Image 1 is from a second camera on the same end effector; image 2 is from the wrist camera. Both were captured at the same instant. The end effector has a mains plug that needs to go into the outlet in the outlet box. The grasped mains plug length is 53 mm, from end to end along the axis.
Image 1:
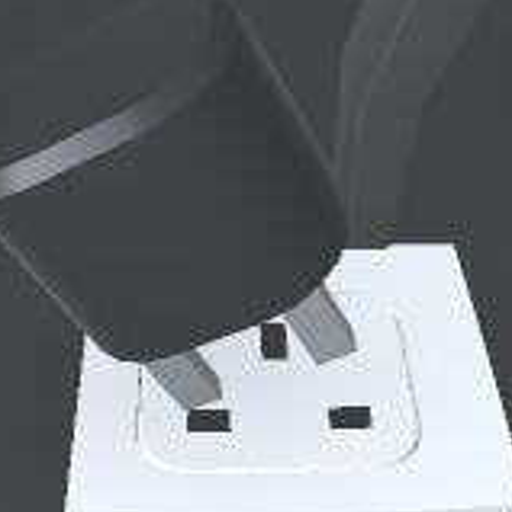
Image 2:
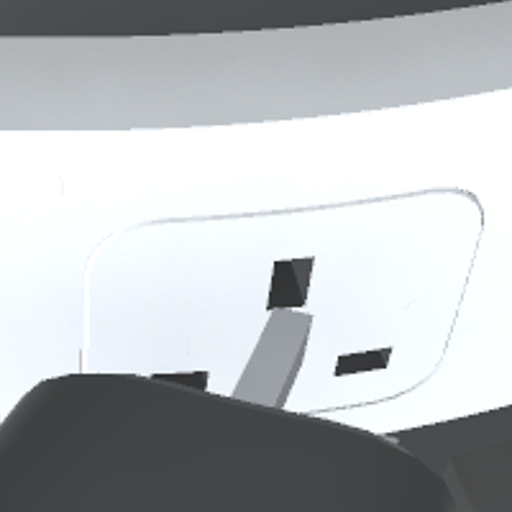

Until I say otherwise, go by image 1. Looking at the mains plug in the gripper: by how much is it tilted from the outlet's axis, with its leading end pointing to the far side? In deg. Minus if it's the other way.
4

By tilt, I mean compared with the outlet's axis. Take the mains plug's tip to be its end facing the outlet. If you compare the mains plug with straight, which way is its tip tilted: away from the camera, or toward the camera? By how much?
Away from the camera, 4 degrees

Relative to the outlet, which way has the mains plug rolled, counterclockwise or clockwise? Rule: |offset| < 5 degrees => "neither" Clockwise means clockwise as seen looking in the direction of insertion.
neither

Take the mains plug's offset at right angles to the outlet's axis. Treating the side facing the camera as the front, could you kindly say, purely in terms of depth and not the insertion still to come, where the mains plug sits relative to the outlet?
Behind it

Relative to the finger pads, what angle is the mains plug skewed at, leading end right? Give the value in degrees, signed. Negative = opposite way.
27

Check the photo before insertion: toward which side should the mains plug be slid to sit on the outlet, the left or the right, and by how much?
The right, 2.1 mm

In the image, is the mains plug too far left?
Yes

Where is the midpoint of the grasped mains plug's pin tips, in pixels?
(265, 329)

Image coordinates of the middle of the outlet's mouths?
(276, 374)

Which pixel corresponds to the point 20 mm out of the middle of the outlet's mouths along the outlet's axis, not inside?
(282, 284)

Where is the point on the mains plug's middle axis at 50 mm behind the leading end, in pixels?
(93, 91)

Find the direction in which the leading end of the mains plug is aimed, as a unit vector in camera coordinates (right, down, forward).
[0.50, 0.67, 0.55]

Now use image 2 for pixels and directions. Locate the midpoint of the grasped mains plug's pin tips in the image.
(281, 373)

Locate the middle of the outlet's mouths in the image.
(282, 326)

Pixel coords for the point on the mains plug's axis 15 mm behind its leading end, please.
(232, 477)

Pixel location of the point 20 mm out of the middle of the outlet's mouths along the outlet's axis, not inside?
(318, 457)

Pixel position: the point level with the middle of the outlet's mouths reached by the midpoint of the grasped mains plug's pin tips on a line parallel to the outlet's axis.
(266, 318)

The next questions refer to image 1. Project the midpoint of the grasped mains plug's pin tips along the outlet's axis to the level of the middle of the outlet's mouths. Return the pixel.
(264, 366)
